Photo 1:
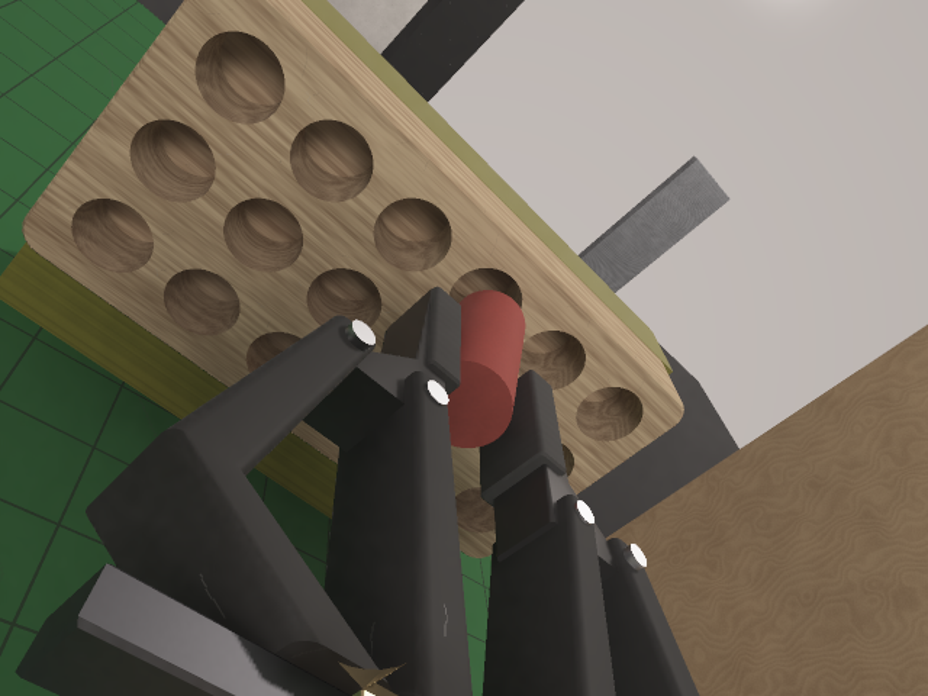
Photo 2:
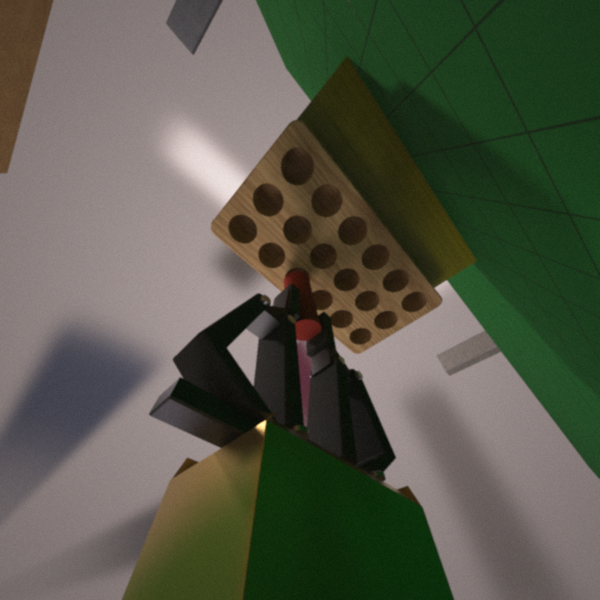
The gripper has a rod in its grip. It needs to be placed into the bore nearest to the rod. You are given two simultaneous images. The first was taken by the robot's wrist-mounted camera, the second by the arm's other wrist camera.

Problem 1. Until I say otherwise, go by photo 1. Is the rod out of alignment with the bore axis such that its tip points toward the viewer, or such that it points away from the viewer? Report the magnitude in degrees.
10° away

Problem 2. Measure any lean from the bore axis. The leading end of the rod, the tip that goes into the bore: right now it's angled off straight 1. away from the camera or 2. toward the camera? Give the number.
1

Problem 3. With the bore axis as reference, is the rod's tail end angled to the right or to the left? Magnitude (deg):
8° left

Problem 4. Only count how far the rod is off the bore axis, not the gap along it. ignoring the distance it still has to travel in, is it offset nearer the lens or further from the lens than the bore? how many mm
further from the lens, 2.5 mm

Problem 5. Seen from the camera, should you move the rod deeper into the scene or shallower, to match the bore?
Shallower
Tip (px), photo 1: (488, 325)
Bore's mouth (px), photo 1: (485, 301)
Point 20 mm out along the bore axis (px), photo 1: (489, 340)
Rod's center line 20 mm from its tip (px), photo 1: (479, 354)
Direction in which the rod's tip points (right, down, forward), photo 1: [0.13, -0.36, 0.92]
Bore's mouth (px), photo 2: (297, 279)
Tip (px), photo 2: (296, 281)
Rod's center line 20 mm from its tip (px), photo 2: (299, 300)
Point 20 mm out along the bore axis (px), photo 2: (296, 293)
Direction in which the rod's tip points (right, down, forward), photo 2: [-0.12, -0.68, 0.72]
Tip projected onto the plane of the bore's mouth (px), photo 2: (296, 276)
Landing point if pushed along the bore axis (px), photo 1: (486, 310)
